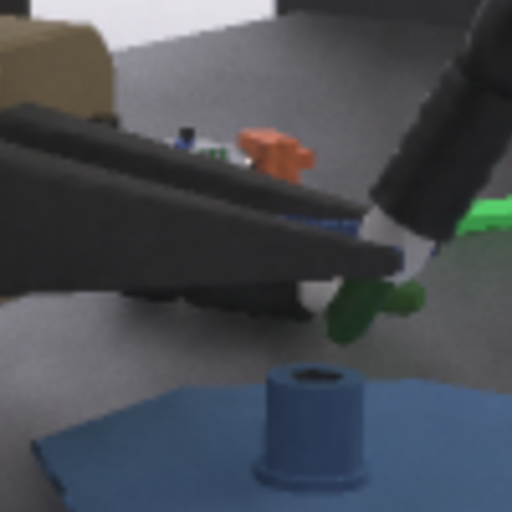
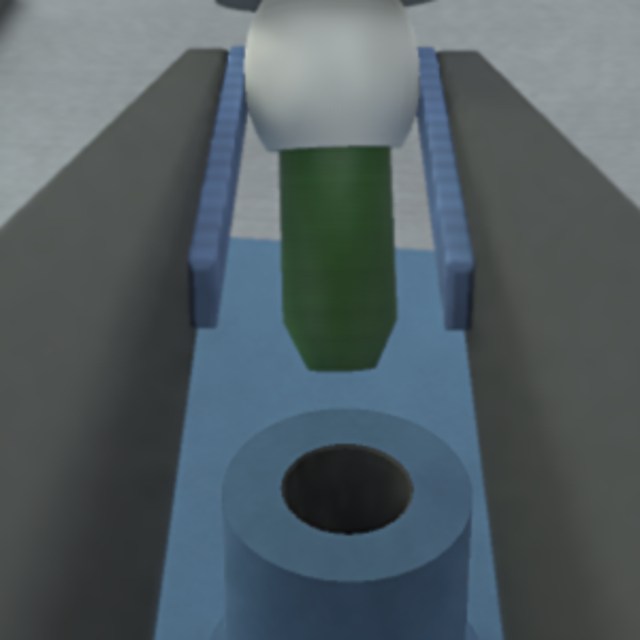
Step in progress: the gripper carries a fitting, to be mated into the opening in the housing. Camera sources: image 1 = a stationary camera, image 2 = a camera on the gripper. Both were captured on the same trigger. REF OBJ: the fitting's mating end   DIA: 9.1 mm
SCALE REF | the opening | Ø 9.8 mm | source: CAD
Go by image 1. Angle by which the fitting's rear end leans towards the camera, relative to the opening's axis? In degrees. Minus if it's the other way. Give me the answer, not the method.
10
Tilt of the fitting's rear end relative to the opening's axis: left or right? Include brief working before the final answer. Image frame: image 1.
Tip at (335, 337)
50 mm back along its center line: (467, 123)
If it were straight, that would be at (344, 78)
The difference has a component of 123.0 px right
At about 5.33 px/mm, that's 123.0 / 5.33 = 23.1 mm
Its rear end leans asin(23.1 / 50) = 28° that way, so its tip points left
Answer: right
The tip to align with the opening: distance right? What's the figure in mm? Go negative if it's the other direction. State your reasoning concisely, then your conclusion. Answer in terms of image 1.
Tip at (335, 337), opening at (315, 376)
Gap along the axis ≈ 8.2 mm
Pushed straight in, it lands at (334, 378)
Its miss has a component of 18.7 px right
Scale that way ≈ 5.15 px/mm
Offset = 18.7 / 5.15 = 3.6 mm
Answer: -3.6
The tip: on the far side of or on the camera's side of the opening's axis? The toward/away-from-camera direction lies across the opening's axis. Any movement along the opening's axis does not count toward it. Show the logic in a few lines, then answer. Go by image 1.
Image 1: tip at (335, 337), opening at (315, 376)
Image 2: tip at (341, 368), opening at (347, 487)
Let g be the gap along the axis, d the offset away from image 1's camera, and s the offset to the right in image 1
s ≈ 3.6 mm
In image 1 it looks 7.6 mm out along the axis: 0.97 g + 0.25 d = 7.6
In image 2 it looks -0.5 mm across the axis (right is positive): -0.91 d - 0.41 s = -0.5
Solving: g = 8.1 mm, d = -1.1 mm
Answer: camera's side
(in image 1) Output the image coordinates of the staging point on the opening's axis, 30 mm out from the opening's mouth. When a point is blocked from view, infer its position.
(320, 224)
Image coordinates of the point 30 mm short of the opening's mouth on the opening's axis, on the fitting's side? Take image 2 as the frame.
(351, 135)
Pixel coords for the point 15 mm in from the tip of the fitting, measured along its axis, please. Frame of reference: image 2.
(335, 173)
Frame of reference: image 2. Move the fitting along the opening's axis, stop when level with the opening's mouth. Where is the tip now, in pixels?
(341, 454)
